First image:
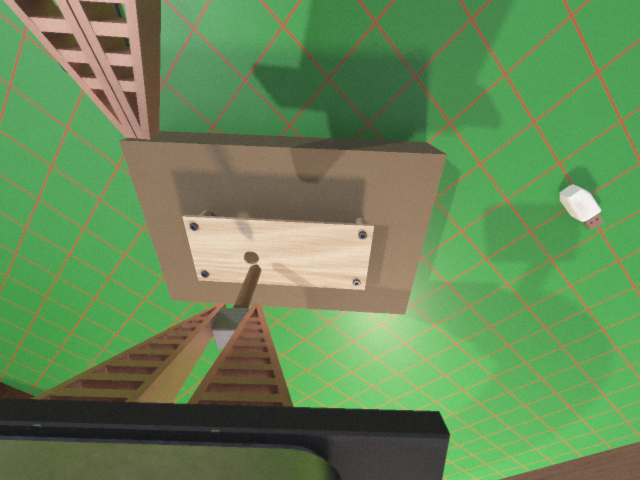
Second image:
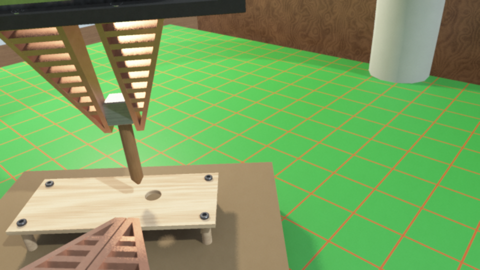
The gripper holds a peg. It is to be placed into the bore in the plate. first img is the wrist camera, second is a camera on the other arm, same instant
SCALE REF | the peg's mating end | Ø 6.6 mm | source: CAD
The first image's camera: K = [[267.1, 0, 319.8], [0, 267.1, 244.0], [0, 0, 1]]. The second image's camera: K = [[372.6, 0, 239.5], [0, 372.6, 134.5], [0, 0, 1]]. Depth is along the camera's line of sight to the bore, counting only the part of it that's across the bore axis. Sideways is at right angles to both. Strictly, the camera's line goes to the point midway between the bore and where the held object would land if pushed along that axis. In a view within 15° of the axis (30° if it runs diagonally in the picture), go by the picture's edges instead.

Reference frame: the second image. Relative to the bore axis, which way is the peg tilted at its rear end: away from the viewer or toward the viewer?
away
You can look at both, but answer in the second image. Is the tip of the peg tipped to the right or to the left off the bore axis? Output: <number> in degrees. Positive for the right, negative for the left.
1
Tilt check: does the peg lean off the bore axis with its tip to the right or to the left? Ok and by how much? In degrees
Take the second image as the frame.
1° right
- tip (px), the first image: (257, 265)
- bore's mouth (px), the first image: (251, 258)
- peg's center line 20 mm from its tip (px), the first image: (247, 290)
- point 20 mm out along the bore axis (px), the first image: (240, 279)
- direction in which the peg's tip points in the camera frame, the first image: [0.02, -0.52, 0.85]
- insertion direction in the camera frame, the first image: [0.05, -0.50, 0.86]
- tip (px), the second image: (138, 183)
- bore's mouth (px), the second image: (153, 195)
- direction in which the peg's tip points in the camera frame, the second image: [0.07, 0.88, 0.47]
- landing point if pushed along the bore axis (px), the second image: (141, 197)
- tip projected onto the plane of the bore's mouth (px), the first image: (261, 256)
